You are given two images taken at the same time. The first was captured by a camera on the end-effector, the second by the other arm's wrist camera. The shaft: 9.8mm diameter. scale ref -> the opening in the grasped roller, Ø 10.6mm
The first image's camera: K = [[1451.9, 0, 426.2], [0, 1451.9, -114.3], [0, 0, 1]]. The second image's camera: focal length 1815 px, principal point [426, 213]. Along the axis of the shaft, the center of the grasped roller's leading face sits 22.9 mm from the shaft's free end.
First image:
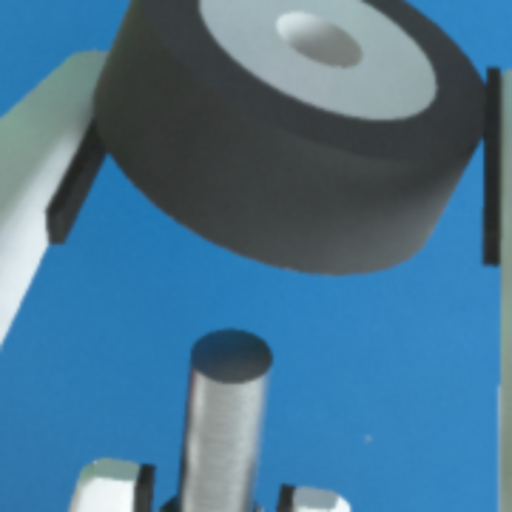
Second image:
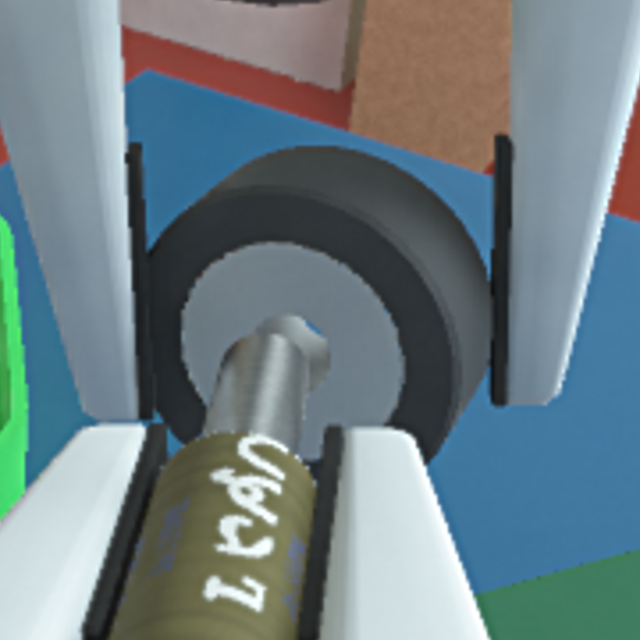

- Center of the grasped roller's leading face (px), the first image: [267, 152]
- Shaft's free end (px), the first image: [231, 355]
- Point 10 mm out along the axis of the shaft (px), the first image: [239, 286]
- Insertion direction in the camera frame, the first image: [-0.14, 0.92, 0.36]
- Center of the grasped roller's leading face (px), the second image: [289, 354]
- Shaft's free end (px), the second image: [264, 373]
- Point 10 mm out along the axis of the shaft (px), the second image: [273, 334]
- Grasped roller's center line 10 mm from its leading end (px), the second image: [317, 322]
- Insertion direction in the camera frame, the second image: [-0.01, 0.36, -0.93]
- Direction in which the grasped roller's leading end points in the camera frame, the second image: [-0.29, 0.33, -0.90]
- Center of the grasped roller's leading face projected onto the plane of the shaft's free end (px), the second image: [272, 445]
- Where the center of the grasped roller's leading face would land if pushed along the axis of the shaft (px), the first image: [248, 310]

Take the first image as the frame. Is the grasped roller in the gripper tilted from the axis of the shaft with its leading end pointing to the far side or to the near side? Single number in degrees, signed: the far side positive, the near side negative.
0.8

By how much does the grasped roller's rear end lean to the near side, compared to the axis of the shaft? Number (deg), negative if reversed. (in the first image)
0.8

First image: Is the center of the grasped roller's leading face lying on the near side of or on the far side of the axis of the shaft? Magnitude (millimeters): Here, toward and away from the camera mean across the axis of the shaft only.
8.6 mm to the far side

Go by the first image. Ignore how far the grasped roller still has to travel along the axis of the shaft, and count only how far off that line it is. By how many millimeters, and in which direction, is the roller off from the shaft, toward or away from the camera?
8.6 mm away from the camera

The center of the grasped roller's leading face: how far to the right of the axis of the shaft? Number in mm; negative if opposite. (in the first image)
1.4

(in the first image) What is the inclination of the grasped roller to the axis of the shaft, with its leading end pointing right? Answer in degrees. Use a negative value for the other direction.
-16.1

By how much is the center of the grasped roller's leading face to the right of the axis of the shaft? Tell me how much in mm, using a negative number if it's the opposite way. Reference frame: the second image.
2.4

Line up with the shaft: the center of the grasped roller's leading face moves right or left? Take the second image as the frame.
Left

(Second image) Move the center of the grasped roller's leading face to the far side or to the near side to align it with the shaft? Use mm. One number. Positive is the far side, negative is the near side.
-8.4

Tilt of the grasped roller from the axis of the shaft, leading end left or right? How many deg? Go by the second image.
15.9° left
